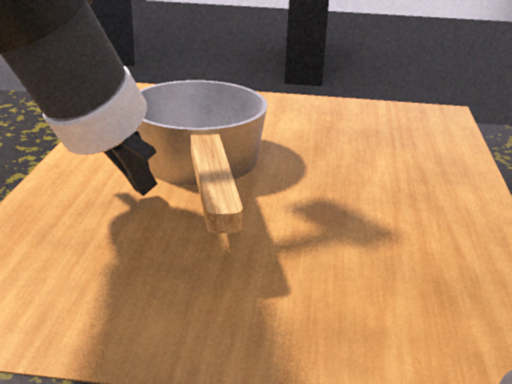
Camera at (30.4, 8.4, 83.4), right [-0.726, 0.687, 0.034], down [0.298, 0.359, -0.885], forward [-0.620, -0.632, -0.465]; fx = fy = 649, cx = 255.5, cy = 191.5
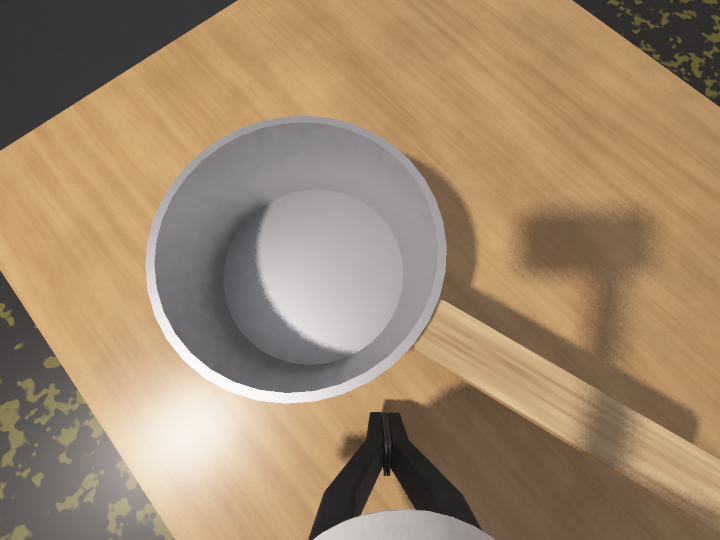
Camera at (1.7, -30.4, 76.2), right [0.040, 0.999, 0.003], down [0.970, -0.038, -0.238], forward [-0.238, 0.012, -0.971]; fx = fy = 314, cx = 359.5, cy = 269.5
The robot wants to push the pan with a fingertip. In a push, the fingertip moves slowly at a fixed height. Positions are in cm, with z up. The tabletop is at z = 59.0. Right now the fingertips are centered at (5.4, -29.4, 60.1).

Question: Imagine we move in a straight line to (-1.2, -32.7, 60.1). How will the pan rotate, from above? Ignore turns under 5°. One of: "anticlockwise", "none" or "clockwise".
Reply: clockwise
